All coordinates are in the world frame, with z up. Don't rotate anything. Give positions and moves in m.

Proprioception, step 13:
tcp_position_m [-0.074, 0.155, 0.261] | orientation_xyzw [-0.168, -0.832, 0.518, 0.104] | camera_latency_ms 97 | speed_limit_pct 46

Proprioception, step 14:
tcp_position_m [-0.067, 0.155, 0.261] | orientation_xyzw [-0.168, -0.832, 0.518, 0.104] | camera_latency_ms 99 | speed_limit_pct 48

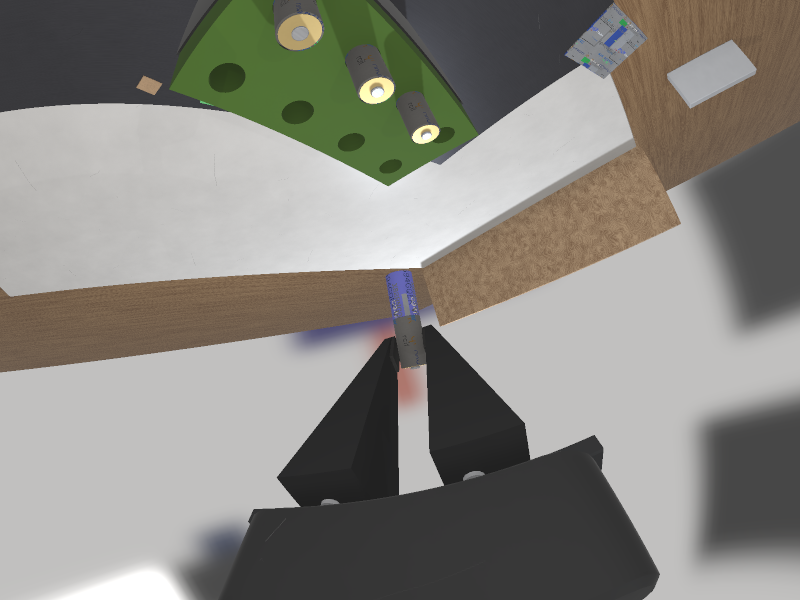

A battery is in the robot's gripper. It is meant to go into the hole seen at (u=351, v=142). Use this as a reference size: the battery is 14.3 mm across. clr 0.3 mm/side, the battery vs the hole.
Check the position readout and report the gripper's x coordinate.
-0.067 m
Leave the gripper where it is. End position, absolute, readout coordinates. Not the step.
[-0.067, 0.155, 0.261]
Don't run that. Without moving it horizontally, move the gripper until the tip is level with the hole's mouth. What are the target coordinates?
[-0.067, 0.155, 0.191]
